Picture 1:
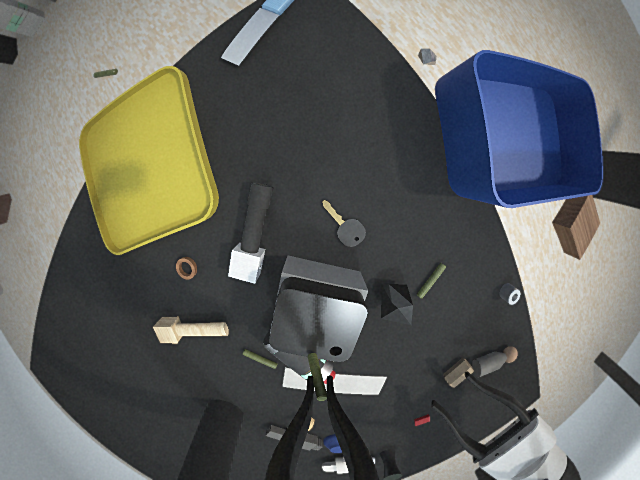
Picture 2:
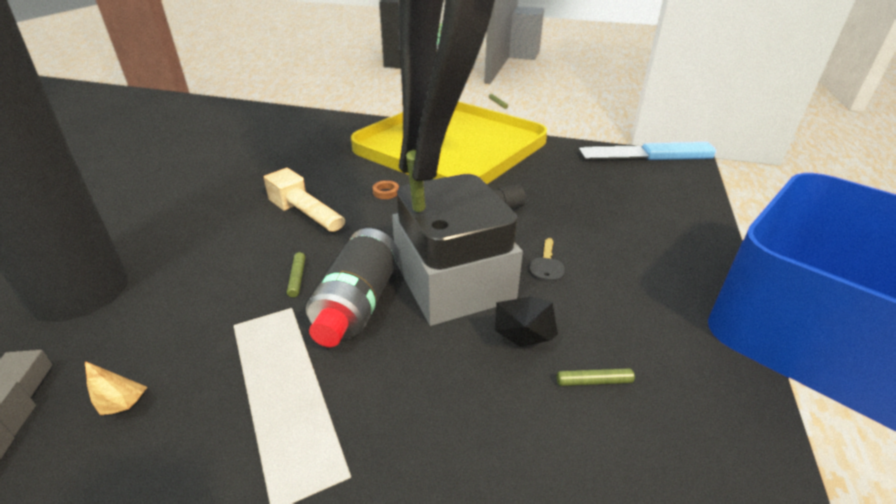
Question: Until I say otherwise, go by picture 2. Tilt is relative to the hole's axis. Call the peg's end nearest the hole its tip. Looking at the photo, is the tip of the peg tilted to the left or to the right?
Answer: To the right.

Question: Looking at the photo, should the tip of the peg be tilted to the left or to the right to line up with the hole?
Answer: To the left.

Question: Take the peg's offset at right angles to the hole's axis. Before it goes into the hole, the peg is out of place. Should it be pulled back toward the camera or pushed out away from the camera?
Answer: Pulled back

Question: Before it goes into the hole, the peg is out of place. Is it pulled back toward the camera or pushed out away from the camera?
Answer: Pushed out

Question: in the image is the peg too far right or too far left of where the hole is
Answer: too far left

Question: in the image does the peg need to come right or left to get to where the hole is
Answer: right

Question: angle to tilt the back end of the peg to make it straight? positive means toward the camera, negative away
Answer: -15°
